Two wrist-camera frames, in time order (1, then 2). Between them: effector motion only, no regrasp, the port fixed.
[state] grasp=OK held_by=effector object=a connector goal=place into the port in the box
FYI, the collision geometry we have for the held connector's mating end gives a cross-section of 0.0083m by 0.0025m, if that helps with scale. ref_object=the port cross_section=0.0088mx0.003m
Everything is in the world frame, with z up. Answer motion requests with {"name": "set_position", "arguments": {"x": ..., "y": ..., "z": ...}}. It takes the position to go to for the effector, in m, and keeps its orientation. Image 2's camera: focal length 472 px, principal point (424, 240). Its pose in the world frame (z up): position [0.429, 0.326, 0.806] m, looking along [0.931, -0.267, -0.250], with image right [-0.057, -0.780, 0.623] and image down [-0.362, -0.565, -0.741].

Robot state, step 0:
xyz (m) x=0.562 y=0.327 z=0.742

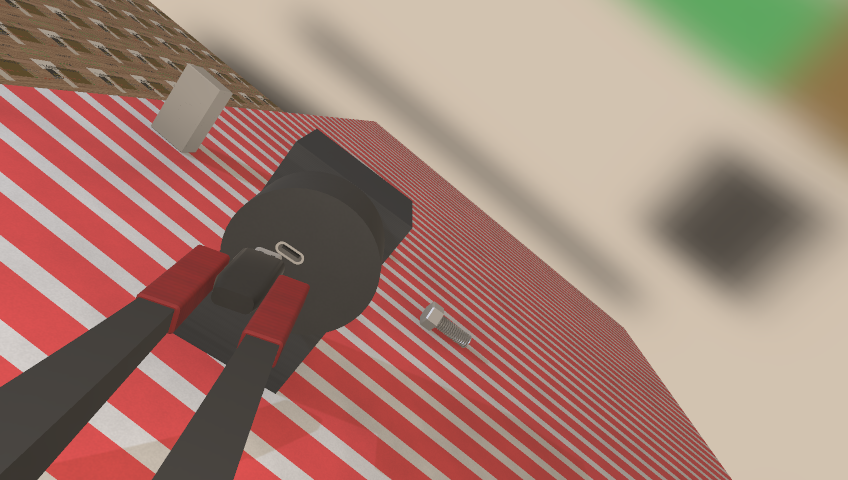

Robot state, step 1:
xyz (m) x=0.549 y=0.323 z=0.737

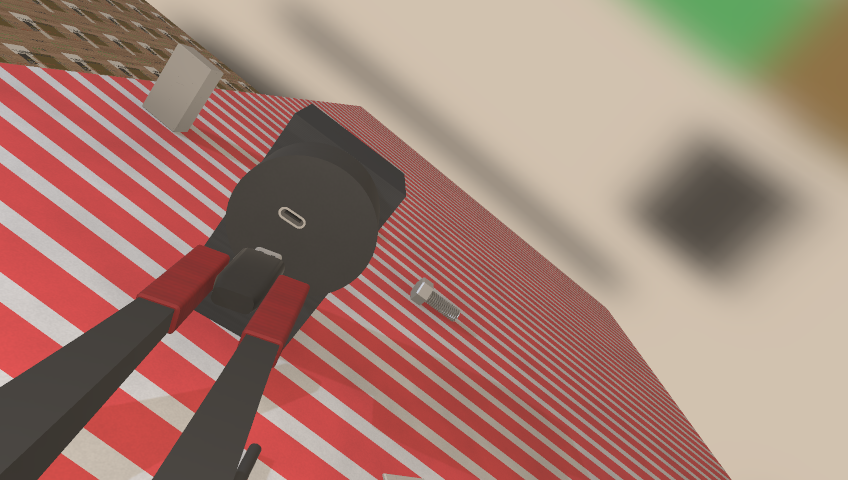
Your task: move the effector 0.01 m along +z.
{"name": "set_position", "arguments": {"x": 0.549, "y": 0.323, "z": 0.747}}
